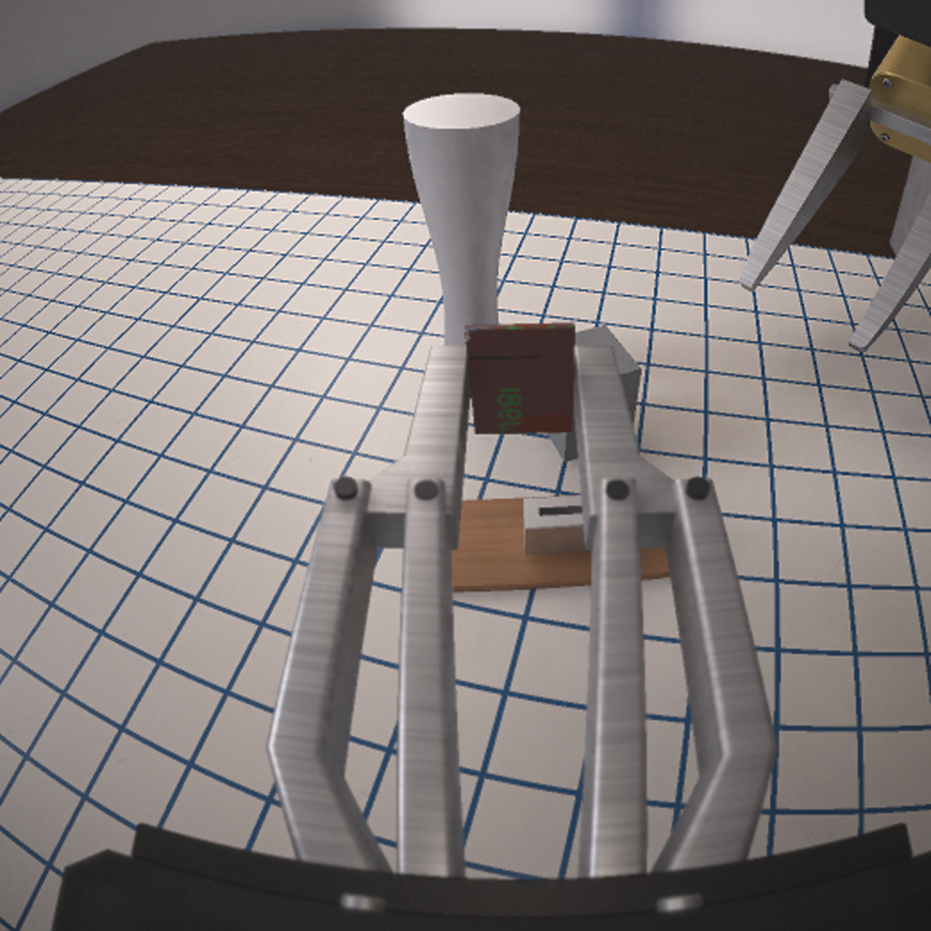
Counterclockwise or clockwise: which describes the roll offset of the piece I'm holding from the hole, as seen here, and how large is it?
Clockwise, 3°.
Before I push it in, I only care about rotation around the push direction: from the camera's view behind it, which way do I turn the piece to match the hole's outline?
Counterclockwise
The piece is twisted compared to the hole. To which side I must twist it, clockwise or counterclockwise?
Counterclockwise
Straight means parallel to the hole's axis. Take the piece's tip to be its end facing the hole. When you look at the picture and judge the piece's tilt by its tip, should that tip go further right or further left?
The tip should go further left.
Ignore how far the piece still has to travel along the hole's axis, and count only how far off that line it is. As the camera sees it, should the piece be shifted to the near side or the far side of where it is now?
the far side
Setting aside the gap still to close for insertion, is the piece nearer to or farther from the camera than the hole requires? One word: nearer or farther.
nearer
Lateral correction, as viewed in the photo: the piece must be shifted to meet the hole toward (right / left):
Right
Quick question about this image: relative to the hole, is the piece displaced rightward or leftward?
It's displaced leftward.
